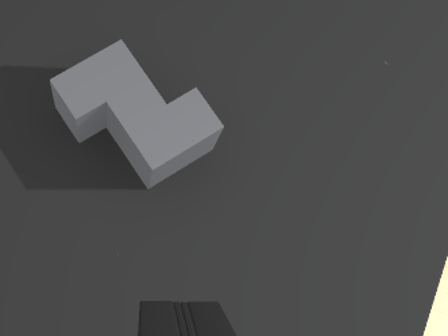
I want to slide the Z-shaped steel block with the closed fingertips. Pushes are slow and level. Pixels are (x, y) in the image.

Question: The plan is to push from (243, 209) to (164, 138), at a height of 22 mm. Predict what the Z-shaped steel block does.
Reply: It slides along with almost no turn.
